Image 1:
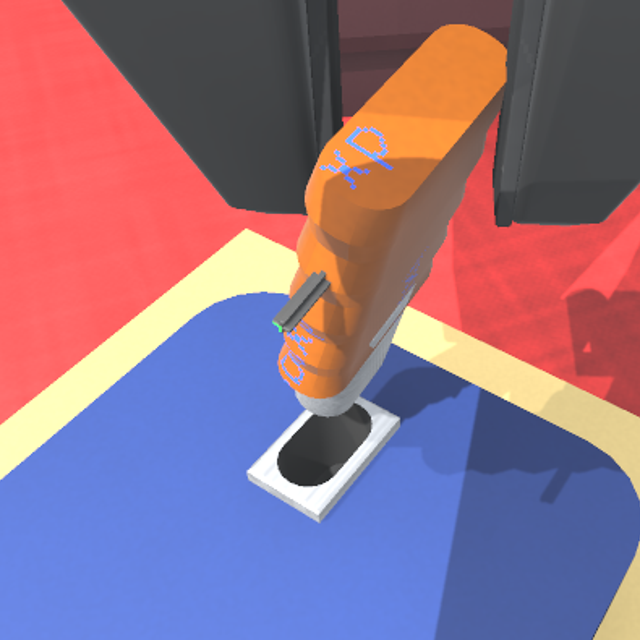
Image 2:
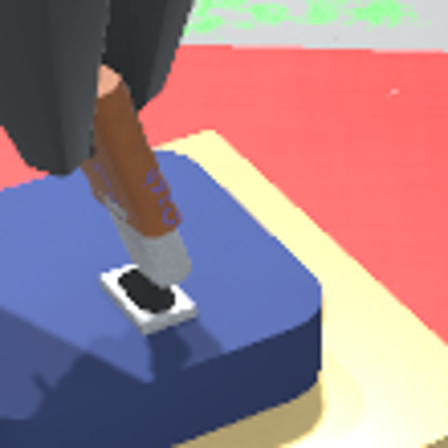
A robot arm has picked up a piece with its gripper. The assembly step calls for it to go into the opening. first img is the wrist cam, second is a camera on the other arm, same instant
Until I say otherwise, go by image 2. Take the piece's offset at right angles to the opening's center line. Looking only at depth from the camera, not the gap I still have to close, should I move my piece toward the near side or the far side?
Toward the far side.
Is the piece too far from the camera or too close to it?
Too close to the camera, by 3.6 mm.
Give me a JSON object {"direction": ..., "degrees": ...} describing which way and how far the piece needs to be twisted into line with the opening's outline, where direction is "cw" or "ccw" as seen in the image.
{"direction": "cw", "degrees": 3.8}
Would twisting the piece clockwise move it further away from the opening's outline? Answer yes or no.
No
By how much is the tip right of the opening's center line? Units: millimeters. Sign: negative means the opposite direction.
+2.7
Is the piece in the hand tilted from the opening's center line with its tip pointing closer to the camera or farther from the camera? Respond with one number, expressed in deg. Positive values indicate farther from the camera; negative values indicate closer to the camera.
+3.2
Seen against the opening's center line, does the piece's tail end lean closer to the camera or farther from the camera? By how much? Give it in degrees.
closer, 3.2 deg
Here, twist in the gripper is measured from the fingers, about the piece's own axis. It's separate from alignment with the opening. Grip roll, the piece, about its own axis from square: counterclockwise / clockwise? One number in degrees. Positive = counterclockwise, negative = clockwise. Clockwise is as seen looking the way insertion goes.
-29.0
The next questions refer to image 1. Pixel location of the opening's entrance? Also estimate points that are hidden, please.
(325, 441)
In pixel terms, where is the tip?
(340, 371)
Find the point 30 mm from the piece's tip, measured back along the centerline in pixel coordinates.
(394, 199)
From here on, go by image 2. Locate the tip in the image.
(163, 265)
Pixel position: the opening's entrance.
(147, 290)
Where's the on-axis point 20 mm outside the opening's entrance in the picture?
(143, 189)
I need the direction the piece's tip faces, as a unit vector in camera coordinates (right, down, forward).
[0.29, 0.72, 0.64]
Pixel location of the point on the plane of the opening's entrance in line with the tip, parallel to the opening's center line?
(164, 302)
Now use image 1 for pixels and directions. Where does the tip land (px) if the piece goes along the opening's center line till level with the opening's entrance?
(343, 413)
